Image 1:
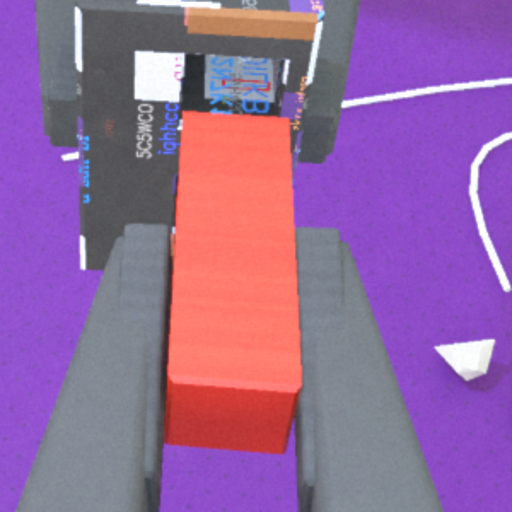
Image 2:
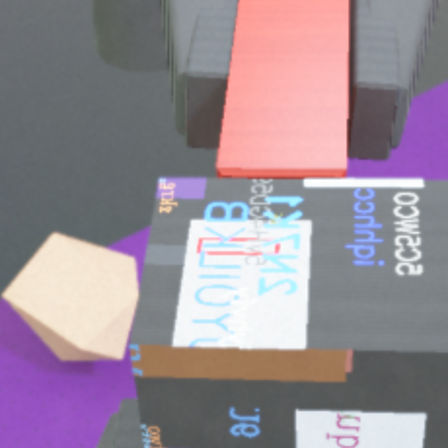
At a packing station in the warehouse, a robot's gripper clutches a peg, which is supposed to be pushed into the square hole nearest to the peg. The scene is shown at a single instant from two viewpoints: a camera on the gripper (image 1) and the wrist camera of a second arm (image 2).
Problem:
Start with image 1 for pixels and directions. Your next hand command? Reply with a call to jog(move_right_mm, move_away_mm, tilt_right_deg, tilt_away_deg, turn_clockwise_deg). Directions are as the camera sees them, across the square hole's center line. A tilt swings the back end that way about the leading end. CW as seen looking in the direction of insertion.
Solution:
jog(-0.1, -0.1, 0, 0, 0)
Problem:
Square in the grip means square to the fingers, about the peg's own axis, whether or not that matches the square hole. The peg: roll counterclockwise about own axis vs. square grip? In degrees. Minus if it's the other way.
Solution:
-4.4
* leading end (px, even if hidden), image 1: (231, 148)
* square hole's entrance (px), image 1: (231, 95)
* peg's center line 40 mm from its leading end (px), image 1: (229, 384)
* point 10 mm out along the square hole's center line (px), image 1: (230, 140)
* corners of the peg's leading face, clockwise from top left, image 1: (187, 111), (283, 117), (272, 183), (182, 177)
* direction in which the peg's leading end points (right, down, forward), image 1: [0.09, -0.69, 0.72]
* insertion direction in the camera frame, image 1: [0.09, -0.69, 0.72]
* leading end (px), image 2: (281, 221)
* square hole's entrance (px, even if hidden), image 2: (278, 287)
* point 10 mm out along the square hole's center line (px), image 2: (282, 229)
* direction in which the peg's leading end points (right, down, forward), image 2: [-0.10, 0.71, -0.69]
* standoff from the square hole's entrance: 11.5 mm
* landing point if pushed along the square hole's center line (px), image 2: (277, 287)
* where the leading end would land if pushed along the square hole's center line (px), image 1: (231, 96)
